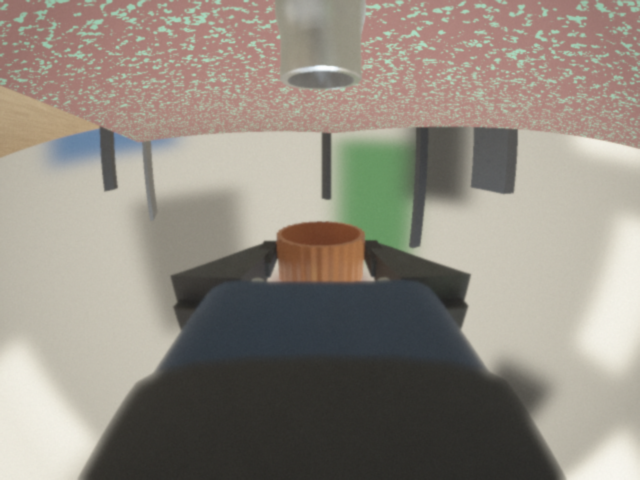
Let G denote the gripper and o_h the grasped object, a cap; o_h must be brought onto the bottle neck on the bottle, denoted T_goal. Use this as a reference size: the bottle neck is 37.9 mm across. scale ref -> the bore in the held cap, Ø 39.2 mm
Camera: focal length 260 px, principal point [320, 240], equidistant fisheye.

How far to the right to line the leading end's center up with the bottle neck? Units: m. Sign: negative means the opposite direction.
0.0005
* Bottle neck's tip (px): [320, 80]
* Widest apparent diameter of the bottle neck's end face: 78 px
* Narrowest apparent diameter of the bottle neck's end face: 21 px
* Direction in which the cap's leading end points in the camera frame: [0.00, -0.95, -0.32]
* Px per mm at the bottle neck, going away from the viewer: 0.6
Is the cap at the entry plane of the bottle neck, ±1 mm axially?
No
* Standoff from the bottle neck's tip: 0.0738 m
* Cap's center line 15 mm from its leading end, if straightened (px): [320, 260]
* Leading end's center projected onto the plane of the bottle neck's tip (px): [319, 80]
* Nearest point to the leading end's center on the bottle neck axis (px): [321, 231]
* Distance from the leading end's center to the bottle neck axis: 0.0006 m
